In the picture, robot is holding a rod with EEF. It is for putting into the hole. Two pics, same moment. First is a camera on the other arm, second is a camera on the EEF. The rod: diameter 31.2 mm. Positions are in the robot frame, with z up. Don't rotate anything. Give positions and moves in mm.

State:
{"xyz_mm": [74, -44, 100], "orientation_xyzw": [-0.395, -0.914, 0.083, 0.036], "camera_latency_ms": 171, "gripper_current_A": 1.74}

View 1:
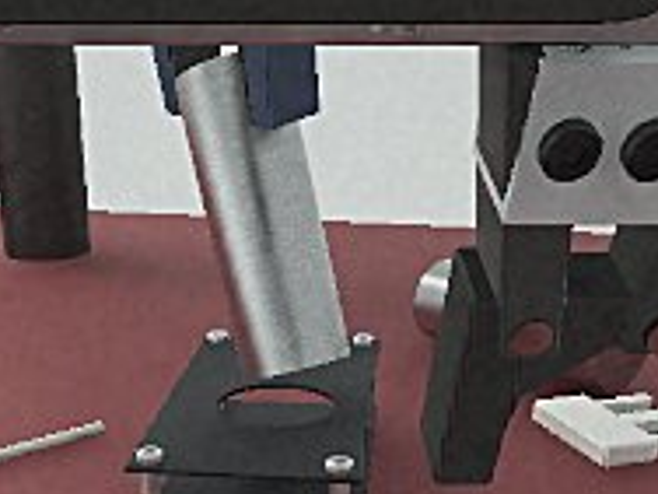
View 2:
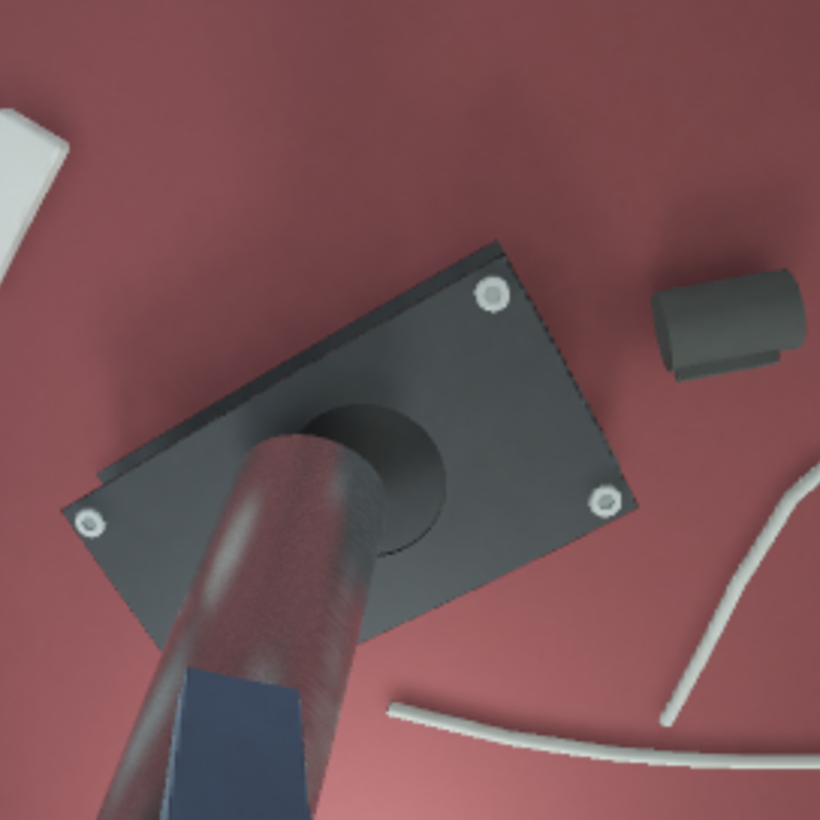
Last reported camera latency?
171 ms
